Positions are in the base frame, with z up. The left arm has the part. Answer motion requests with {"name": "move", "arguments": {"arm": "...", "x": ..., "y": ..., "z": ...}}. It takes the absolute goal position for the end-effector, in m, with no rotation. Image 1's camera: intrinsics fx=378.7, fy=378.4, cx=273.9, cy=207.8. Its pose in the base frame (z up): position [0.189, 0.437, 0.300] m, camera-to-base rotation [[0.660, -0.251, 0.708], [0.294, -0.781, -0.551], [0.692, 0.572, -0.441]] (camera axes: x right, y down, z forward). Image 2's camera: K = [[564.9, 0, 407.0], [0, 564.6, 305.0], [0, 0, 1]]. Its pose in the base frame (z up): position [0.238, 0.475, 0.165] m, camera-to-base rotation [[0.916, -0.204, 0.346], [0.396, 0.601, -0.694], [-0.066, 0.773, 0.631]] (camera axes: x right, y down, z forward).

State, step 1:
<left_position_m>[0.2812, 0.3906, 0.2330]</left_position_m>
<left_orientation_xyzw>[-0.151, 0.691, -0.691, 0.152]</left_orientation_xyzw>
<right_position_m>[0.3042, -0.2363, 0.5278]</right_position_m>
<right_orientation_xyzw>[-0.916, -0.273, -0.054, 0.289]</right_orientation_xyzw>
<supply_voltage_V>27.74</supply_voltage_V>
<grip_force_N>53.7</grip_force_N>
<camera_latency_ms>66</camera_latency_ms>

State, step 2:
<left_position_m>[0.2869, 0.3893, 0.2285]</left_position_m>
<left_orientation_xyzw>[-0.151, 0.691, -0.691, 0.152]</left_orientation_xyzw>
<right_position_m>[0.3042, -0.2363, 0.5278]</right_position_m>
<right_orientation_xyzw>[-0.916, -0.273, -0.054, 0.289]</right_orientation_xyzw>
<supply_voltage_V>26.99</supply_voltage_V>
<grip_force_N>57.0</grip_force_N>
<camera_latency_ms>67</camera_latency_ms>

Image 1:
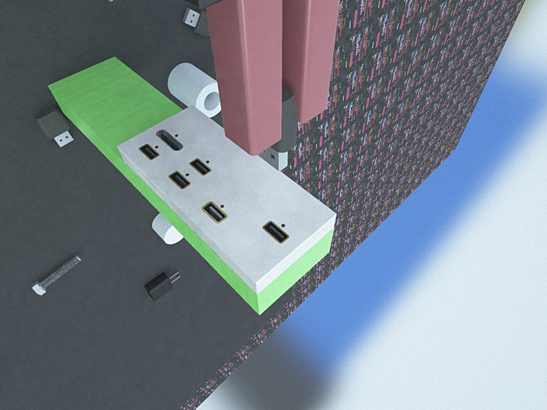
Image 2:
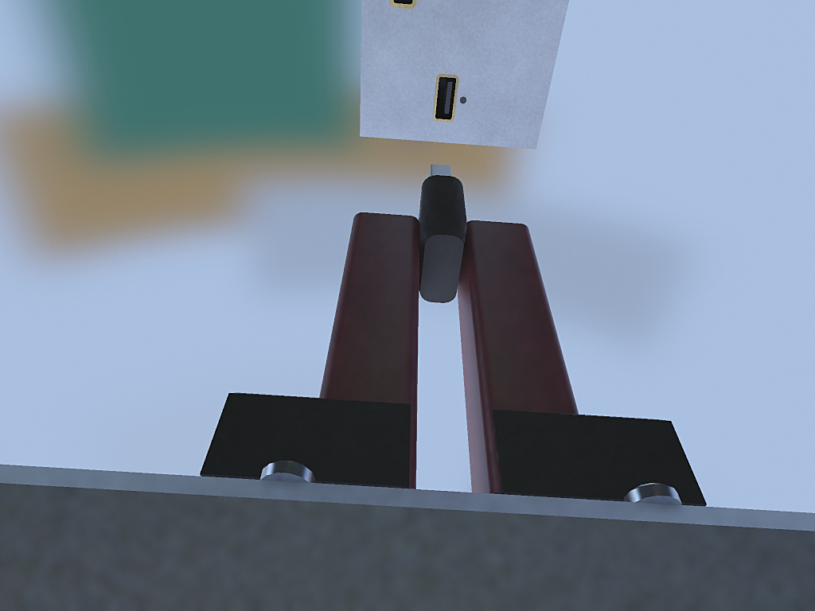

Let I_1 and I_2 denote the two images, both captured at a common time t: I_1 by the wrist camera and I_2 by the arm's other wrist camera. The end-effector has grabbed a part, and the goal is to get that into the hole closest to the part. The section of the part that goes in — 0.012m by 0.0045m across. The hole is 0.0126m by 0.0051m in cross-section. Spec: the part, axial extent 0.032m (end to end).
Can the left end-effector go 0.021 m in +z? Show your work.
Now at [0.2869, 0.3893, 0.2285]
Move by [0.0000, 0.0000, 0.0210]
x: 0.2869 + 0.0000 = 0.2869
y: 0.3893 + 0.0000 = 0.3893
z: 0.2285 + 0.0210 = 0.2495
Answer: {"name": "move", "arguments": {"arm": "left", "x": 0.2869, "y": 0.3893, "z": 0.2495}}
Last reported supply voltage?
26.99 V
